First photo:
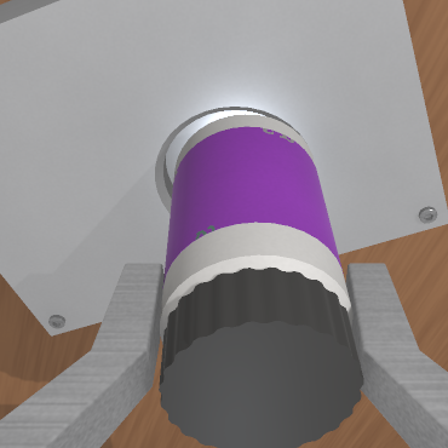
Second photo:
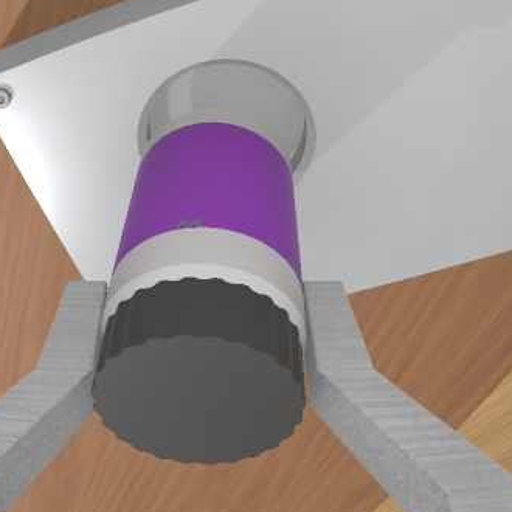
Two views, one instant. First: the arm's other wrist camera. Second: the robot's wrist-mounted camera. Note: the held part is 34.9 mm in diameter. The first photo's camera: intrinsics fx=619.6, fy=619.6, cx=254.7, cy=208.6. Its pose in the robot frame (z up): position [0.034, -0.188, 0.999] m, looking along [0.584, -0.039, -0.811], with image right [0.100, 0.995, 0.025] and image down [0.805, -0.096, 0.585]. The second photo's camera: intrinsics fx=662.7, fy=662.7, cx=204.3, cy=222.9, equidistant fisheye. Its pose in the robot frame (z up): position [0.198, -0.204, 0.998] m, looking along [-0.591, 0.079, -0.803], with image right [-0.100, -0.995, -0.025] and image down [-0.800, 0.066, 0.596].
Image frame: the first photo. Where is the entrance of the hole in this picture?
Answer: (235, 179)
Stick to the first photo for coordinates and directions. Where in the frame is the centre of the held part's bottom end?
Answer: (245, 173)
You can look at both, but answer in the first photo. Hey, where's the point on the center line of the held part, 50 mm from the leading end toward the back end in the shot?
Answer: (256, 317)
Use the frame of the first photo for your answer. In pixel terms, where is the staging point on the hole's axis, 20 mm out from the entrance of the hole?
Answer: (235, 225)
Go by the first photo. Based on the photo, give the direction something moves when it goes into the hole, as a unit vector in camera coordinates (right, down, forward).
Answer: [-0.02, -0.59, 0.81]
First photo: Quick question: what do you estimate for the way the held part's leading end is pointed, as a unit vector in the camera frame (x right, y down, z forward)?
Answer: [-0.05, -0.58, 0.81]
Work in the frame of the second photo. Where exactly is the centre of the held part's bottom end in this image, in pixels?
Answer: (215, 171)
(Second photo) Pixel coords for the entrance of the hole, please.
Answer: (226, 142)
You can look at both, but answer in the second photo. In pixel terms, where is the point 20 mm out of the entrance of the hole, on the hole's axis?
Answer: (227, 189)
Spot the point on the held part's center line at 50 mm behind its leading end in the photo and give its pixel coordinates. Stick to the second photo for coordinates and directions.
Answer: (203, 329)
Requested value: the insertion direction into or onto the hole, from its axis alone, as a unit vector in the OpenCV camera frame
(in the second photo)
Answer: [0.02, -0.60, 0.80]
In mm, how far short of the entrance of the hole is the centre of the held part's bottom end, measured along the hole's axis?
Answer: 5.2 mm
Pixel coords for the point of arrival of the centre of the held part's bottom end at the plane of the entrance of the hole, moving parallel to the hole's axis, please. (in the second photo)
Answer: (215, 160)
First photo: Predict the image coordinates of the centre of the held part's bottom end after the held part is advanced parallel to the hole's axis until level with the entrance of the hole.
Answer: (244, 162)
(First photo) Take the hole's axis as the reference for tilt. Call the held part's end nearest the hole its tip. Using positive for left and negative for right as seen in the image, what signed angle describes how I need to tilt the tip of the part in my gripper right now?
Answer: -2°
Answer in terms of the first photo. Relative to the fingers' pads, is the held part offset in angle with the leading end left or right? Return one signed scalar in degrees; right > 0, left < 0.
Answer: -3
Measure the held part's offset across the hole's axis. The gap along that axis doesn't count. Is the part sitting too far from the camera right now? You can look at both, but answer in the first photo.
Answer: No
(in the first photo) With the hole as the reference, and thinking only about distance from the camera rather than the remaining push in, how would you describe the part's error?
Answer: Closer to the camera than the target
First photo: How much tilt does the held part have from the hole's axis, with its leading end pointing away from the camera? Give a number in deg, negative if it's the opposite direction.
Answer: 0
